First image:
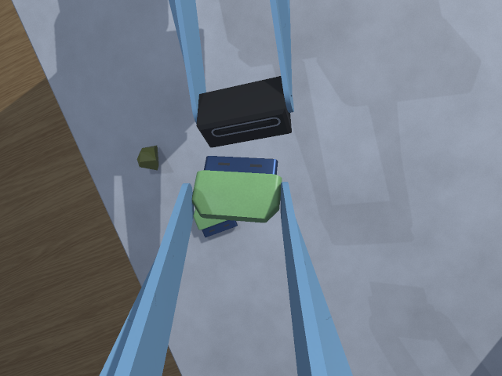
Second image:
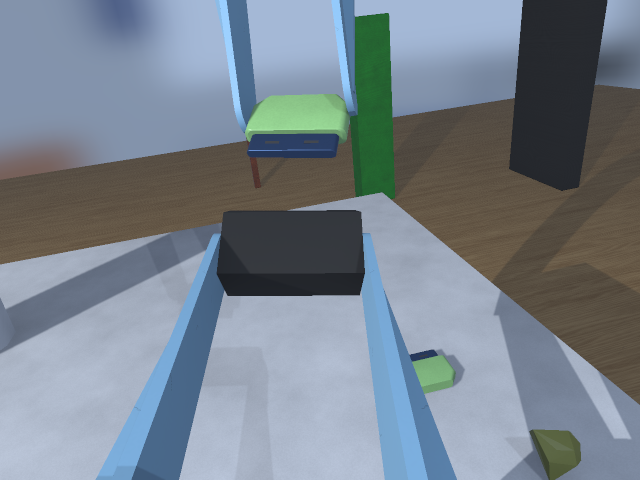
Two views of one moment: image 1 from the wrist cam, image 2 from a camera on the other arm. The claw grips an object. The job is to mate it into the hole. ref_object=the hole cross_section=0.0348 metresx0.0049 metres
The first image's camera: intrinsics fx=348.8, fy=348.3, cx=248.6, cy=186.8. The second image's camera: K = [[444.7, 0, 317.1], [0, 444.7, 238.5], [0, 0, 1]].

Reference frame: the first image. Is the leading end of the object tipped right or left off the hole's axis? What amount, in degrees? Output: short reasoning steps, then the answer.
Leading end at (241, 159)
20 mm back along its center line: (235, 198)
If it were straight, that would be at (241, 196)
The difference has a component of 5.7 px left
At about 2.26 px/mm, that's 5.7 / 2.26 = 2.5 mm
Its rear end leans asin(2.5 / 20) = 7° that way, so its leading end points right
So: 7° right
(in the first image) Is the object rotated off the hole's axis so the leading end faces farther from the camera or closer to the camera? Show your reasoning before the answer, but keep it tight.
Leading end at (241, 159)
20 mm back along its center line: (235, 198)
If it were straight, that would be at (241, 196)
The difference has a component of 2.4 px farther from the camera
At about 1.07 px/mm, that's 2.4 / 1.07 = 2.2 mm
Its rear end leans asin(2.2 / 20) = 6° that way, so its leading end points closer to the camera
So: closer
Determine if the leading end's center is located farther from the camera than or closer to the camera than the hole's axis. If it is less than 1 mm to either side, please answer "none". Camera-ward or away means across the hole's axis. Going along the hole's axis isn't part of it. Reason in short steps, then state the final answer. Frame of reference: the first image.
The first image: leading end at (241, 159), hole at (245, 127)
The second image: leading end at (290, 154), hole at (289, 217)
Let g be the gap along the axis, d the offset away from the first image's camera, and s the offset to the right in the first image
s ≈ -1.7 mm
In the first image it looks 14.7 mm out along the axis: 0.77 g + 0.64 d = 14.7
In the second image it looks 23.1 mm out along the axis: 0.86 g - 0.48 d - 0.18 s = 23.1
Solving: g = 23.5 mm, d = -5.3 mm
So: closer
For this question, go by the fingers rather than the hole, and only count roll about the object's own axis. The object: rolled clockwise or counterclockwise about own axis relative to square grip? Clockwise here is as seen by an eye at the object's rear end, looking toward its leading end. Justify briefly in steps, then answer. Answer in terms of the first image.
Across its leading end, its midline runs from (207, 157) to (277, 160)
Square in the fingers, that would run from (206, 155) to (277, 162)
So it's rolled about 6° counterclockwise
So: counterclockwise
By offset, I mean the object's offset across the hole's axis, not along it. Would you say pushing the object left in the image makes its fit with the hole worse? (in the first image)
Yes
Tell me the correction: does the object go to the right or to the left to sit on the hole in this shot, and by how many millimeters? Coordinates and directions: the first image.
To the right, 1.7 millimeters
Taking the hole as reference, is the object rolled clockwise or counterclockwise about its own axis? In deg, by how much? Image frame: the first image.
9° clockwise
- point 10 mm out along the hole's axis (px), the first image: (245, 142)
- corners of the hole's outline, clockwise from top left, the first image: (212, 130), (276, 117), (278, 124), (215, 136)
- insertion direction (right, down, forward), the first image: [-0.01, -0.87, 0.50]
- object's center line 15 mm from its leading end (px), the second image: (297, 125)
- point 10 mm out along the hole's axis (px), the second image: (290, 193)
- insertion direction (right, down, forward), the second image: [0.01, 0.88, -0.47]
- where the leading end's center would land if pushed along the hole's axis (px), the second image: (288, 208)
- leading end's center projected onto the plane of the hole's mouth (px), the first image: (241, 120)
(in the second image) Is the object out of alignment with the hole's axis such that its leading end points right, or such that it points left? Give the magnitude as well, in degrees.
9° left
